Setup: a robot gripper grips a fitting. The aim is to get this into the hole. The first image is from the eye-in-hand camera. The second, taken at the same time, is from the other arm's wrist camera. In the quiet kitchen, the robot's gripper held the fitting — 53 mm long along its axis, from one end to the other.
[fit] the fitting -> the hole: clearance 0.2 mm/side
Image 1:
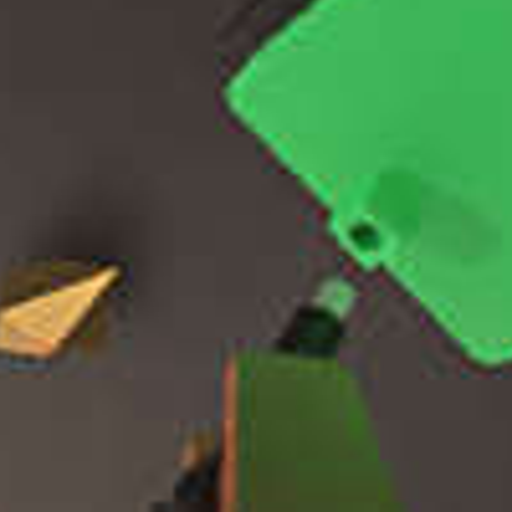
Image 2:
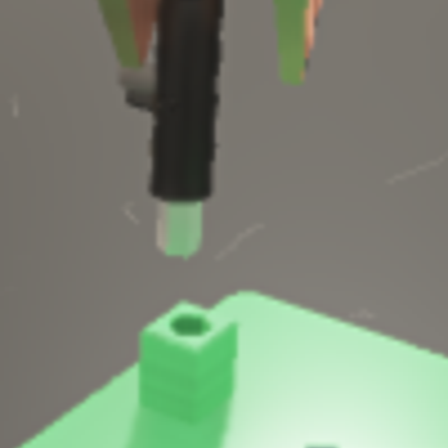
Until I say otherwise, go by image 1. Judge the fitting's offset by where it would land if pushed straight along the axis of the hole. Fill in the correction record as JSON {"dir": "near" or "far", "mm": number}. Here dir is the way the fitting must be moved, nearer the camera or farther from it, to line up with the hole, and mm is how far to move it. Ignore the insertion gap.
{"dir": "near", "mm": 1.6}
